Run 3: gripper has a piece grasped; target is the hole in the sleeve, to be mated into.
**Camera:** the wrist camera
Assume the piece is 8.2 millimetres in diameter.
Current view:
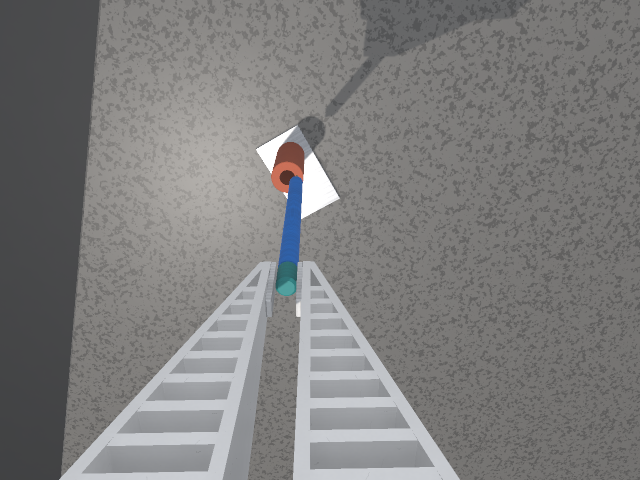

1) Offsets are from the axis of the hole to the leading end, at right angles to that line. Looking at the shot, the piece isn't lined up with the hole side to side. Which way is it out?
Right
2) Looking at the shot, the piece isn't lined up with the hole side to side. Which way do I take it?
Left
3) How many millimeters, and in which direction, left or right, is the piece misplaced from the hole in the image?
6.0 mm, right
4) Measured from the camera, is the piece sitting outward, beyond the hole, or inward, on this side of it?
Inward
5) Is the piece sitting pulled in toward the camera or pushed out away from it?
Pulled in toward the camera, 6.8 mm.
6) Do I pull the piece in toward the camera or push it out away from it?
Push it out away from the camera, 6.8 mm.
